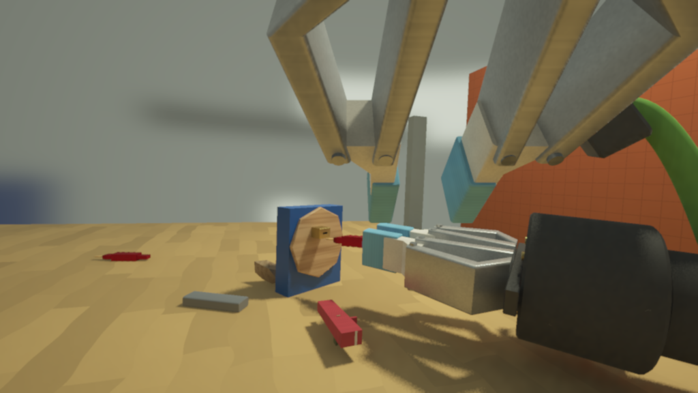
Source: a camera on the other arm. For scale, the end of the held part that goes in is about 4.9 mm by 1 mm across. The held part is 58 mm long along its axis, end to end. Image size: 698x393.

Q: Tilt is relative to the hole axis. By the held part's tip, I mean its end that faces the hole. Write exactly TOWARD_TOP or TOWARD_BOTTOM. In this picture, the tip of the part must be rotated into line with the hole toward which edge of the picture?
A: TOWARD_TOP
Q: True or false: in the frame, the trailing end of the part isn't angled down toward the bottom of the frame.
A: True
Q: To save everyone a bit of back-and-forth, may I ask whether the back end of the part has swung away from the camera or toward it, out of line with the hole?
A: Away
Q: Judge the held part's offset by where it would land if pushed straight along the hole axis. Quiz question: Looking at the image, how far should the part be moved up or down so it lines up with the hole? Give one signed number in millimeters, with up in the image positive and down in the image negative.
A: +4.5 mm
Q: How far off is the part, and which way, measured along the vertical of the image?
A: 4.5 mm toward the bottom
